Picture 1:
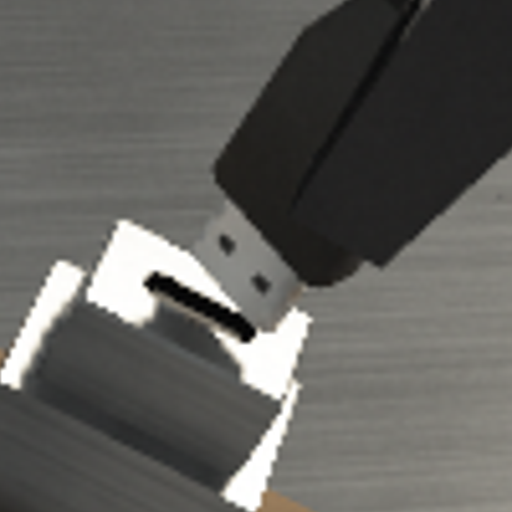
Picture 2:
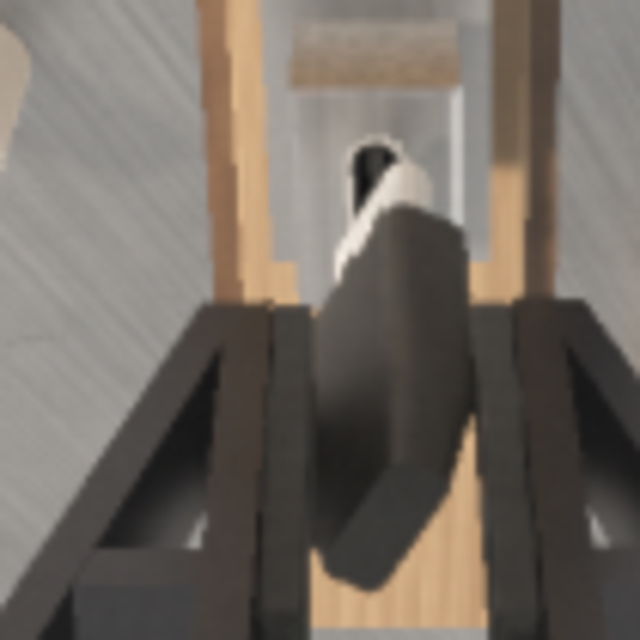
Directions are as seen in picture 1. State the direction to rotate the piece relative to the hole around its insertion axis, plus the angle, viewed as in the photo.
counterclockwise, 30°
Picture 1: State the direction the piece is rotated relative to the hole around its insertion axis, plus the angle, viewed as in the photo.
clockwise, 30°
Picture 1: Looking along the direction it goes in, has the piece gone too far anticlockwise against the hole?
No
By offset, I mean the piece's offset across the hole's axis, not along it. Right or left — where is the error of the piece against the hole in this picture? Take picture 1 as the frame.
Right
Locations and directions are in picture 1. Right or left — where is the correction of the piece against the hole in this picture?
Left
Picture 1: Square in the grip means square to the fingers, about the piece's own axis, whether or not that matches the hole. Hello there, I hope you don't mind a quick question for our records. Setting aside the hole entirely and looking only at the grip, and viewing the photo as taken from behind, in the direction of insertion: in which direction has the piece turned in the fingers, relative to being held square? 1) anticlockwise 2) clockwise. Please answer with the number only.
2
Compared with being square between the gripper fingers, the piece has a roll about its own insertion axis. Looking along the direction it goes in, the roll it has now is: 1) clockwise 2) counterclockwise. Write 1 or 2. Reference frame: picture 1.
1
